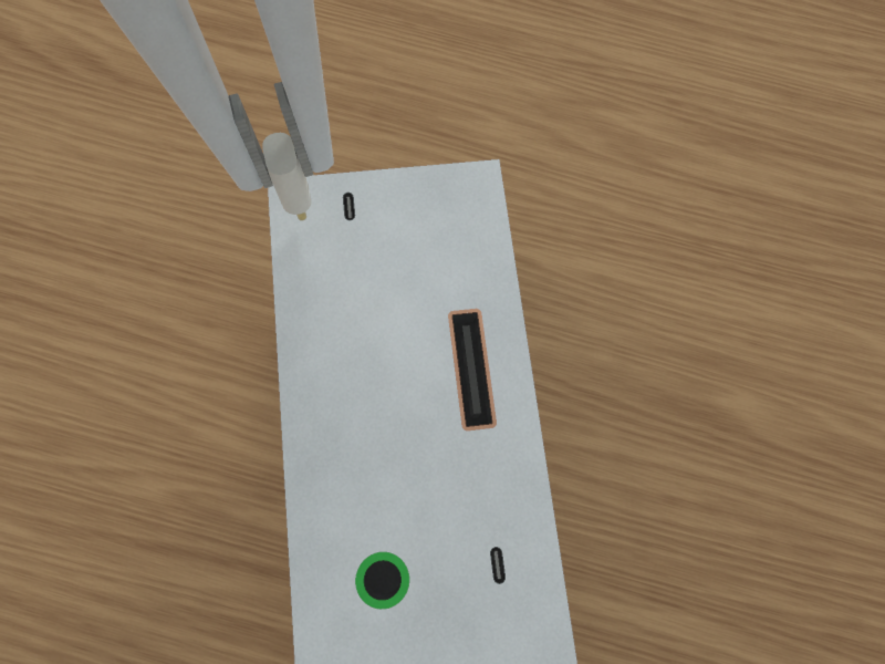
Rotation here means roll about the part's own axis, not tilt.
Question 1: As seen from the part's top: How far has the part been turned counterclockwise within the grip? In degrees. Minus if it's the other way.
-3
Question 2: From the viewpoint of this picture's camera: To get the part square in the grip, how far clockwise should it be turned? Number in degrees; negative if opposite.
-3
